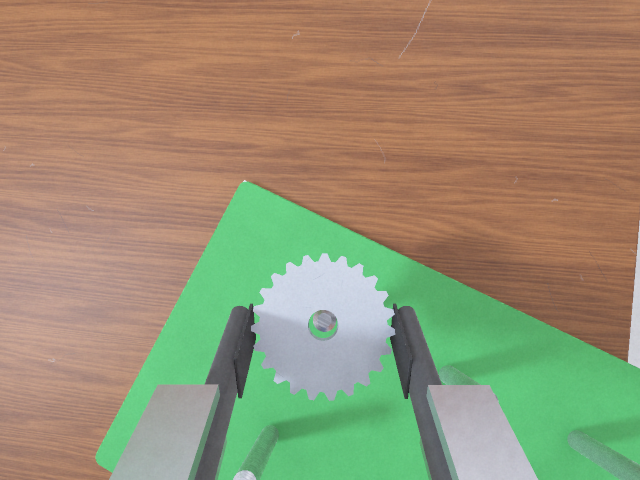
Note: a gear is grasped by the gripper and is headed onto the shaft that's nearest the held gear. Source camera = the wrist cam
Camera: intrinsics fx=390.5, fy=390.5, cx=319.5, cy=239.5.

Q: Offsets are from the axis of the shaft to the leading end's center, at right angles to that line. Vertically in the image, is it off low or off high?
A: Low
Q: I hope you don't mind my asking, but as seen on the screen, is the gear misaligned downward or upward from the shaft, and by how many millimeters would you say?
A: Downward, 1.2 mm
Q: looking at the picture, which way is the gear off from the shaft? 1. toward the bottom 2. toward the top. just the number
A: 1
